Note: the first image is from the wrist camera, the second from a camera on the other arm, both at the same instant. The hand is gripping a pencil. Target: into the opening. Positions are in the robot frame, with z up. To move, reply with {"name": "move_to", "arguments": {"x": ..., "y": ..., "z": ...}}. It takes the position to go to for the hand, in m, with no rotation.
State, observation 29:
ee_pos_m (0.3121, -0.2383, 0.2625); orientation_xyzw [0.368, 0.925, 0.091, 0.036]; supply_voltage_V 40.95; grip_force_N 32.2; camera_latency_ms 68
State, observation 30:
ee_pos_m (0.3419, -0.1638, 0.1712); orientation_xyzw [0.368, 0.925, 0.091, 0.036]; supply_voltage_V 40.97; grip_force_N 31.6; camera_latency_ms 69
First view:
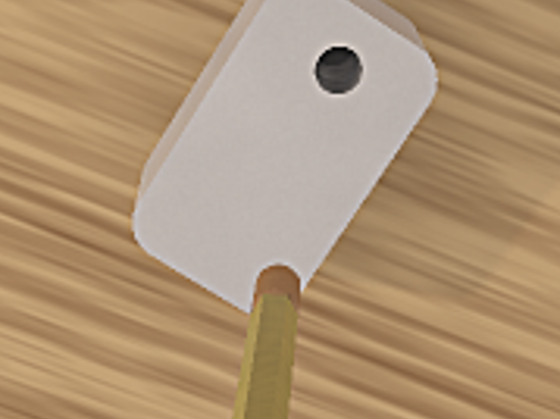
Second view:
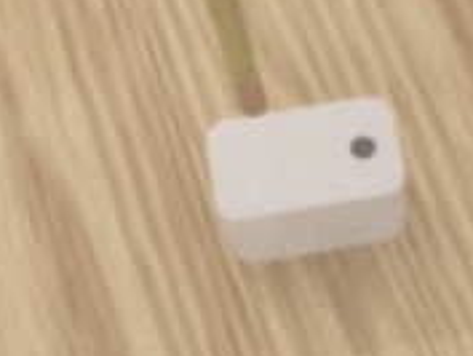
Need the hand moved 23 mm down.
{"name": "move_to", "arguments": {"x": 0.3419, "y": -0.1638, "z": 0.1482}}
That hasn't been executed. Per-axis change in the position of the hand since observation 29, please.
(0.0298, 0.0745, -0.0913)
